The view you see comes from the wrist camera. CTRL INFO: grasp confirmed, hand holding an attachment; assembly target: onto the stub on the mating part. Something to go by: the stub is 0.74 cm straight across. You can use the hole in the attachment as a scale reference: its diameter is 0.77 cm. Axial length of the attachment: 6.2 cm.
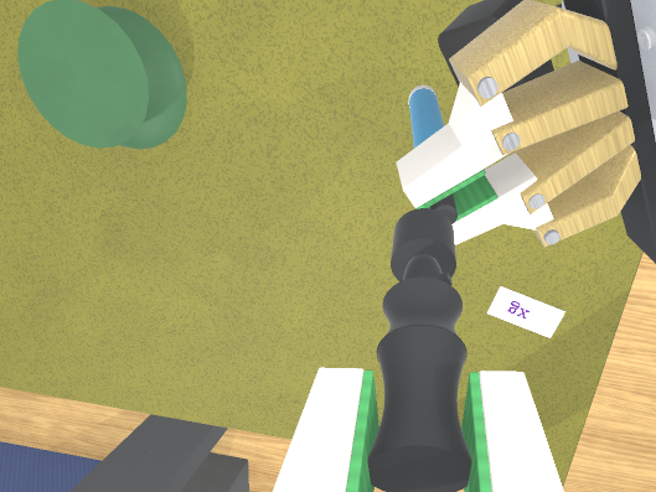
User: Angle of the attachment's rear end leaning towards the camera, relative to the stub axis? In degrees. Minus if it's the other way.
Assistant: +1

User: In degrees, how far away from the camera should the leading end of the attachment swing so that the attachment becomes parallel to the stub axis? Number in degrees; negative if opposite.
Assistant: -1

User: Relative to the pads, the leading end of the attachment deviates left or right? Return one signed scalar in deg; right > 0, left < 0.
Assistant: 0

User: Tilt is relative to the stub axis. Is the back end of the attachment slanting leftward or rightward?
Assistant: It slants leftward.

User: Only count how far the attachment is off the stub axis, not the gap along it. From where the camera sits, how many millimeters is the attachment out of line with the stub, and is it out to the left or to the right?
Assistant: 6.2 mm, to the left

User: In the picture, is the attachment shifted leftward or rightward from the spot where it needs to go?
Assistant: It's shifted leftward.
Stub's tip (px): (444, 218)
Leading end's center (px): (424, 233)
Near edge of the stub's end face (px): (443, 209)
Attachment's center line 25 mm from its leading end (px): (422, 298)
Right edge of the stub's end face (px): (454, 216)
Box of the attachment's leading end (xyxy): [394, 207, 453, 256]
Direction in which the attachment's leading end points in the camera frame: [0.01, -0.63, 0.78]
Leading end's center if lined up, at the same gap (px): (447, 232)
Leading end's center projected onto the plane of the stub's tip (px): (422, 219)
